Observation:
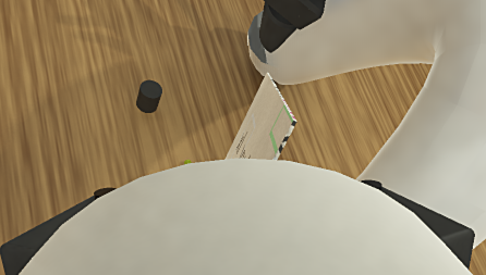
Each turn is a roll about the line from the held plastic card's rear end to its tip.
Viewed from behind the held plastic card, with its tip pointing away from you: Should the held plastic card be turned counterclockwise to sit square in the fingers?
yes
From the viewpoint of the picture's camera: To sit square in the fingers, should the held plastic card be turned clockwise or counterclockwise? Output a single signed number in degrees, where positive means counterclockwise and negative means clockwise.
27
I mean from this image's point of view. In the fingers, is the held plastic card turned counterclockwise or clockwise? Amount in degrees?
27° clockwise
